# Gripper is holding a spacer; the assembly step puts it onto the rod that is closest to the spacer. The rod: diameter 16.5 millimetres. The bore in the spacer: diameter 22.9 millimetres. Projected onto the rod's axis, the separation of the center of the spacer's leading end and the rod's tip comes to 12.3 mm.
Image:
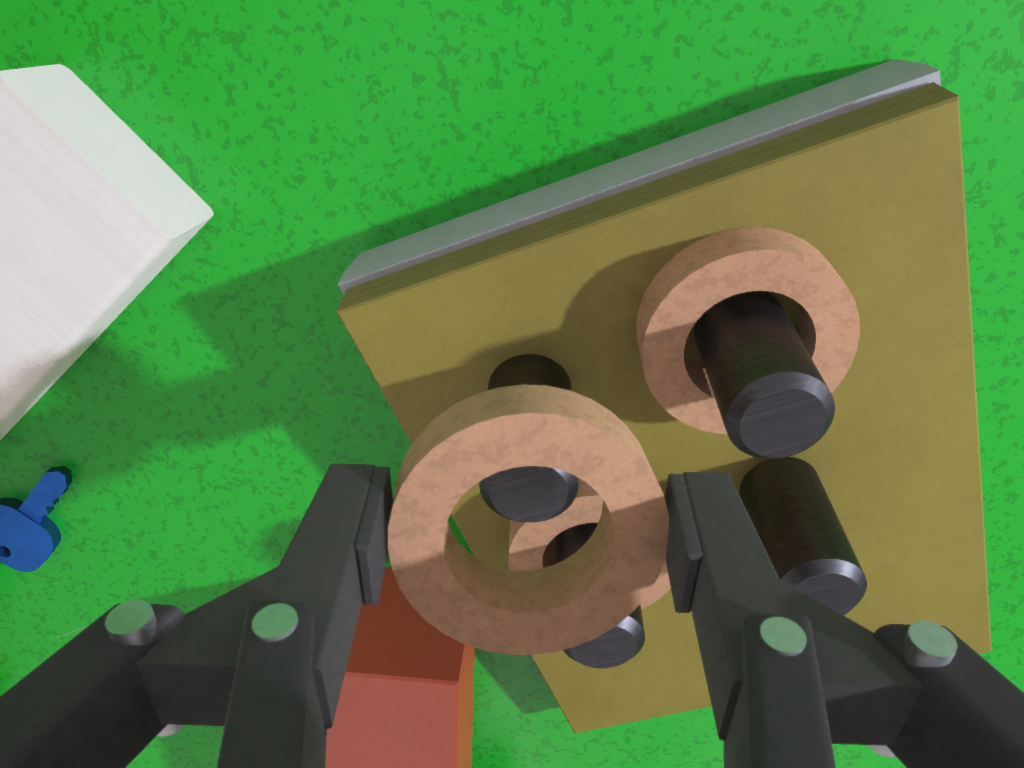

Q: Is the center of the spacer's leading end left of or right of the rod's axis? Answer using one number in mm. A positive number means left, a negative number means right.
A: 0.6
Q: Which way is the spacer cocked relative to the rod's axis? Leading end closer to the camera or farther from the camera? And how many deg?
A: Farther, 12 deg
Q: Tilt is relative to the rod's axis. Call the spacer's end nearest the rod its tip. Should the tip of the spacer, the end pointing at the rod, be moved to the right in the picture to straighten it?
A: Yes
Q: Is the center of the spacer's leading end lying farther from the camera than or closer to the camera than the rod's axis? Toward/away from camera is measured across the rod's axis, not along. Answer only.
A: Closer
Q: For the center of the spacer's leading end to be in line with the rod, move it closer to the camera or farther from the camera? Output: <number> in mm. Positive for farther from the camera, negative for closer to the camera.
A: 8.5
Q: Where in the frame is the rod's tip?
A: (528,493)
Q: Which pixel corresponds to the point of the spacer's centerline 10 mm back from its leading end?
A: (529,542)
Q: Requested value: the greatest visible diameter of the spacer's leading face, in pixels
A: 258 px
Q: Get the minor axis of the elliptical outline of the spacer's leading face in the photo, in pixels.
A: 224 px
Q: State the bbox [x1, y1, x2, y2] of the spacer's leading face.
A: [394, 384, 652, 610]
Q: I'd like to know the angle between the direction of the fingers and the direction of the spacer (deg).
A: 13 deg
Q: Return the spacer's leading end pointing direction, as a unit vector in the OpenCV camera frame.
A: [-0.05, -0.38, 0.92]
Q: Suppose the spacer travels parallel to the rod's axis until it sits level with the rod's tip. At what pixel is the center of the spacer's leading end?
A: (525,452)
